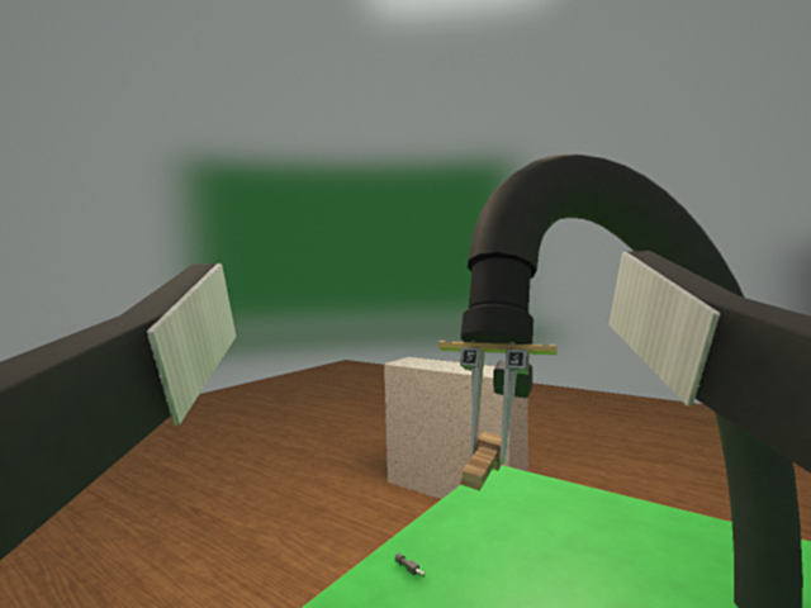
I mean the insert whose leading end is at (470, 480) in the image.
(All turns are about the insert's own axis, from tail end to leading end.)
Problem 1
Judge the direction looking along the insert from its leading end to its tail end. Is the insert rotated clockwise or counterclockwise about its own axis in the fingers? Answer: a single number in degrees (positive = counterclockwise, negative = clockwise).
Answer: -11

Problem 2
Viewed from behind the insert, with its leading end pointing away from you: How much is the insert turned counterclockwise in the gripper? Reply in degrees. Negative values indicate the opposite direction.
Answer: 11

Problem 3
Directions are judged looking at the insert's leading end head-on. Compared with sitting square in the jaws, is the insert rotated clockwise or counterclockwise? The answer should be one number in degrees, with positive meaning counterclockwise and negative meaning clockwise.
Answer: -11

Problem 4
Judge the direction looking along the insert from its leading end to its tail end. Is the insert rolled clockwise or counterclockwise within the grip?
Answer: Clockwise
